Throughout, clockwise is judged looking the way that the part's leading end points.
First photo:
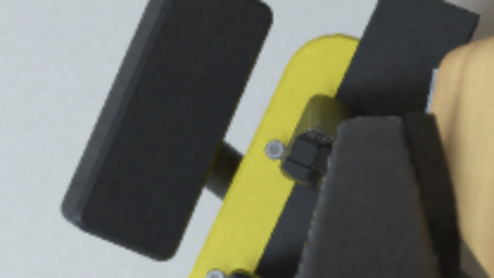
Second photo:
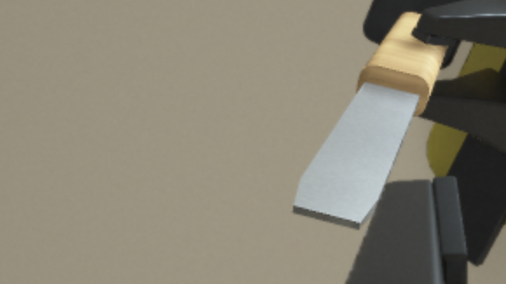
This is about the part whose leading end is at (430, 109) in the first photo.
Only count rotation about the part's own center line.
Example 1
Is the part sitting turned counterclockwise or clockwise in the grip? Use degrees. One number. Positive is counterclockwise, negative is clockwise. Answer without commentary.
-12
